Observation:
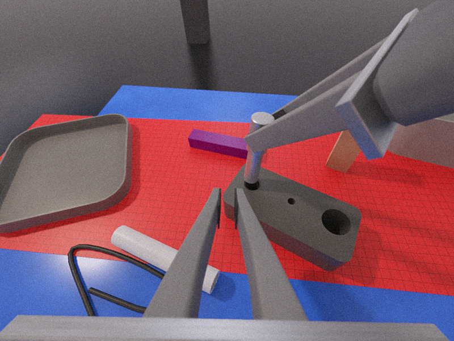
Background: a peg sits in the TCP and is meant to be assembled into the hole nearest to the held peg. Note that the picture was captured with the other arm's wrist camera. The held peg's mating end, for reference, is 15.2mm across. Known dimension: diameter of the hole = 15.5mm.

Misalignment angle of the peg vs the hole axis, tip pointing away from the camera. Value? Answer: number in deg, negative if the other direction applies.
-8
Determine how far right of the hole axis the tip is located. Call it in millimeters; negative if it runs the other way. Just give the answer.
-2.6
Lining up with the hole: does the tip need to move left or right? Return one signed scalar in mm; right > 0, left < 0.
2.6
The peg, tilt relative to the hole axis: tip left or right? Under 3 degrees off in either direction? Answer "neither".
Left
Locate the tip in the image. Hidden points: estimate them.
x=250, y=178
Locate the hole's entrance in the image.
x=252, y=183
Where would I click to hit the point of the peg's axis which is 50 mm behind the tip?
x=258, y=141
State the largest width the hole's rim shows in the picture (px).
14 px
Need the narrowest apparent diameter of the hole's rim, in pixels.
12 px
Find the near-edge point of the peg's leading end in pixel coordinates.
x=250, y=183
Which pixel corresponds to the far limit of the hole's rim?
x=253, y=177
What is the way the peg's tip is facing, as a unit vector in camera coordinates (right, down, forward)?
[-0.06, 0.71, 0.71]
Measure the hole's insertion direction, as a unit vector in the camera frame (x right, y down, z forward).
[0.03, 0.61, 0.79]
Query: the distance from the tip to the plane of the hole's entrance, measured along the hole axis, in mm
6.3 mm
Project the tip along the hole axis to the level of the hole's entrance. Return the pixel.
x=250, y=182
